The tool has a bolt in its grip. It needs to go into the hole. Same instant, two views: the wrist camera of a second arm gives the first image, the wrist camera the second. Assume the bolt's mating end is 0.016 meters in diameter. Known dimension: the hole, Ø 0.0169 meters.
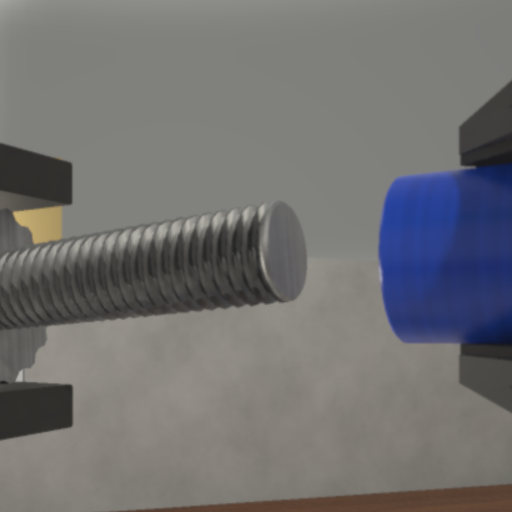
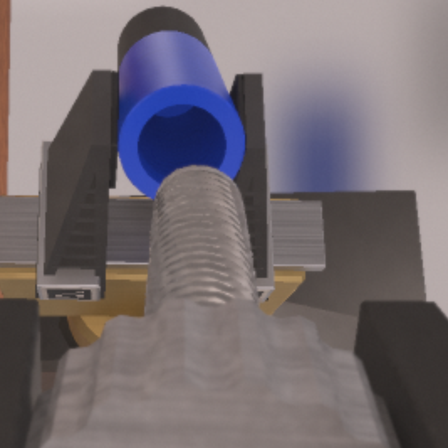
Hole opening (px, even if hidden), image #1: [403, 260]
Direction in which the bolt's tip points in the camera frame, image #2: [0.05, -0.42, 0.91]
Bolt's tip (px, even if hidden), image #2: [197, 205]
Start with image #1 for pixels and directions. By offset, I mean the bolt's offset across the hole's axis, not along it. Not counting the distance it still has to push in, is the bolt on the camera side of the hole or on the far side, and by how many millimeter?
On the camera side, 4.9 mm.
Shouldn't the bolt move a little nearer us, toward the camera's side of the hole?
No
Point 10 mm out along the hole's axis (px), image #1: [337, 263]
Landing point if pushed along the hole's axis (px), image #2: [190, 173]
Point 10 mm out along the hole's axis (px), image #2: [185, 166]
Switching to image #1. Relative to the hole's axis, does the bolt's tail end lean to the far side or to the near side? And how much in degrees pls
Near side, 1°
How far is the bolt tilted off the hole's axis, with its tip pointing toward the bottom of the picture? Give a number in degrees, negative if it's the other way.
-4
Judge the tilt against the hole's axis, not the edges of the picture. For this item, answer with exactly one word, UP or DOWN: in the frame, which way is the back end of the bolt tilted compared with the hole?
DOWN
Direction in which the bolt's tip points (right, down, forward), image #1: [0.84, -0.08, -0.54]
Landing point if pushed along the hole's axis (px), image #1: [392, 243]
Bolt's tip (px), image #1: [288, 250]
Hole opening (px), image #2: [181, 147]
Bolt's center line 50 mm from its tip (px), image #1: [43, 284]
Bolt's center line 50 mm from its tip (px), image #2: [204, 370]
